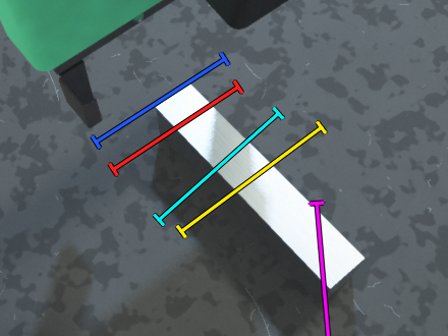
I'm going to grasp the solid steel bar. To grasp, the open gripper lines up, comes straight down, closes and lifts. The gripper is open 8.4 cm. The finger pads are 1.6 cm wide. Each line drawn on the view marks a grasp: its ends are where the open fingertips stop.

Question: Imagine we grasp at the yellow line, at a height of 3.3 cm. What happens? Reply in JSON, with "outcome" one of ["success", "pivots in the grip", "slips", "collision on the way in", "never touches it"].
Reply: {"outcome": "never touches it"}
